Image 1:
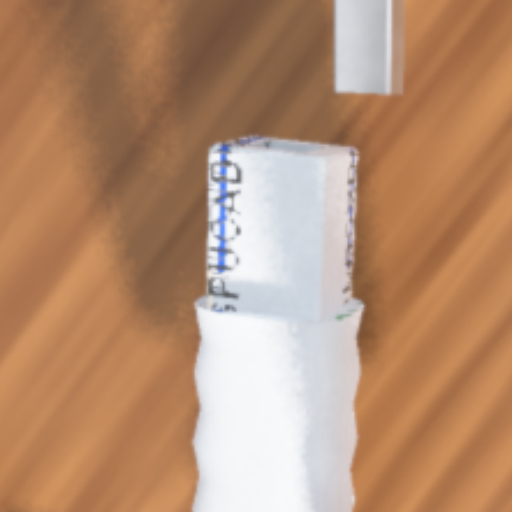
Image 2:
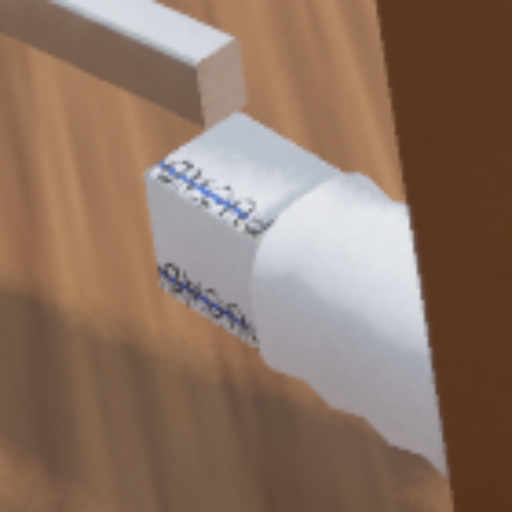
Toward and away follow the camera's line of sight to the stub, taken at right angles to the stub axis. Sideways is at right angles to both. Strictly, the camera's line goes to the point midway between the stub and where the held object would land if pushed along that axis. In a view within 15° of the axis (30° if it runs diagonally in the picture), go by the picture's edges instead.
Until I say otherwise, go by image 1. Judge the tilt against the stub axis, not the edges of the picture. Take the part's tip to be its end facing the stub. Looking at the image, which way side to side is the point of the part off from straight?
Right

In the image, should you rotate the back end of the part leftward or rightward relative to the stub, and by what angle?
Rightward, 2°

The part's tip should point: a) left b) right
a

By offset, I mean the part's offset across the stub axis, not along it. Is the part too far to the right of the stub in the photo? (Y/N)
N

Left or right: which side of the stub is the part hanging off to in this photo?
left

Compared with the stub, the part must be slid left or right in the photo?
Right

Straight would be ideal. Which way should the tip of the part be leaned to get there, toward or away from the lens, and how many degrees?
Away from the lens, 3°

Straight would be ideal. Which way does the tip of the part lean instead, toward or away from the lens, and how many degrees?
Toward the lens, 3°

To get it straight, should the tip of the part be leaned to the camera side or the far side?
Lean it 3° to the far side.

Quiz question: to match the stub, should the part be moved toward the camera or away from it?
Toward it
